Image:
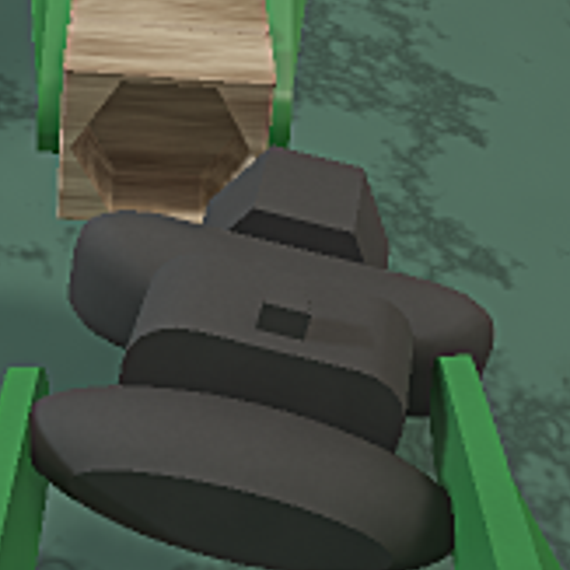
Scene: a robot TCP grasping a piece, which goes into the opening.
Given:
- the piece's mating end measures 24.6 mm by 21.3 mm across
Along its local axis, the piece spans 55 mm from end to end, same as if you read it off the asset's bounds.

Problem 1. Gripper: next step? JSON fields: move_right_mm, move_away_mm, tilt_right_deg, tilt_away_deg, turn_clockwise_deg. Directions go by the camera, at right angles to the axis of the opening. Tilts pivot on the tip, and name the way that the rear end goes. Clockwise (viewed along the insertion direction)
{"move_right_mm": -18.0, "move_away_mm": -4.2, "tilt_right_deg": 12, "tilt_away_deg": 1, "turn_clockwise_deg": -5}
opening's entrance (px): (162, 153)
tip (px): (300, 218)
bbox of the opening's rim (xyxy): [75, 81, 250, 221]
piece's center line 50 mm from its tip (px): (238, 491)
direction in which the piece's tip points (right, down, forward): [0.19, -0.47, 0.86]
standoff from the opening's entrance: 1.2 cm
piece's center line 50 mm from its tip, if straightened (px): (338, 497)
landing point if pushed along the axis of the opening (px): (294, 169)
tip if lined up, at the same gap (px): (162, 202)
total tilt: 12.0 degrees
